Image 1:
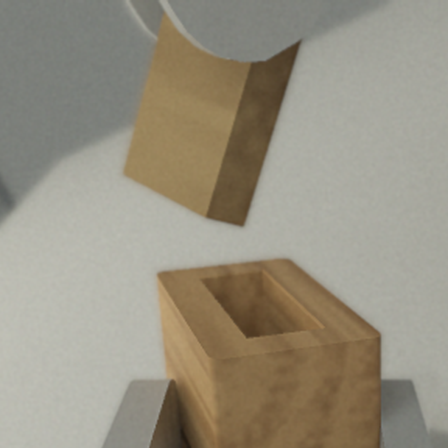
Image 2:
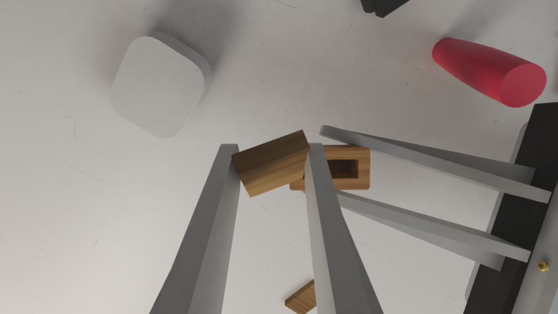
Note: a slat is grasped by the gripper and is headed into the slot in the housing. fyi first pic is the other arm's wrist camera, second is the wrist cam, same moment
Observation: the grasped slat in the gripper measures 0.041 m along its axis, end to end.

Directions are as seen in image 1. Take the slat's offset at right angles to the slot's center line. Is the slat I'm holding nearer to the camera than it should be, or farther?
It's farther than it should be.
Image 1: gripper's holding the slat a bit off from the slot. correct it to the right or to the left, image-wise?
to the right
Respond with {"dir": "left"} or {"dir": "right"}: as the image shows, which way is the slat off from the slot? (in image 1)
{"dir": "left"}
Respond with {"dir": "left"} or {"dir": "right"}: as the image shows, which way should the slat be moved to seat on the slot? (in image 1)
{"dir": "right"}
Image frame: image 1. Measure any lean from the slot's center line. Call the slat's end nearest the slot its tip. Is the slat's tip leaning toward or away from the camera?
It's leaning toward the camera.
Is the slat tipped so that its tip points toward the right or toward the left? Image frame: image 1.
Its tip points toward the left.
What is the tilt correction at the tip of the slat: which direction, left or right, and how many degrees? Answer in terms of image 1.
Right, 21°
